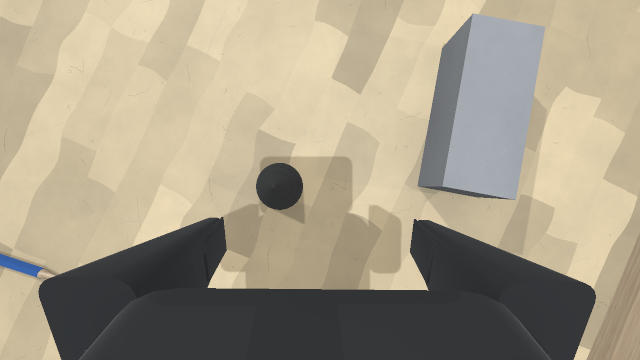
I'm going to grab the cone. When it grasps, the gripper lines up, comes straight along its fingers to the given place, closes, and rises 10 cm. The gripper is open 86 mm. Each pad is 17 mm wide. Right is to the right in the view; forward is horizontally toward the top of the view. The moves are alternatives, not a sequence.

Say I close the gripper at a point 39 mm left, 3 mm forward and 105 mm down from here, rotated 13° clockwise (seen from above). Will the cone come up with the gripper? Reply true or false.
false

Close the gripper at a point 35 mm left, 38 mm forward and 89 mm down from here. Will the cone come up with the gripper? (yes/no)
no

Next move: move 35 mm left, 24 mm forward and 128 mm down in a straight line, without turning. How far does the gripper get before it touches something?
About 119 mm
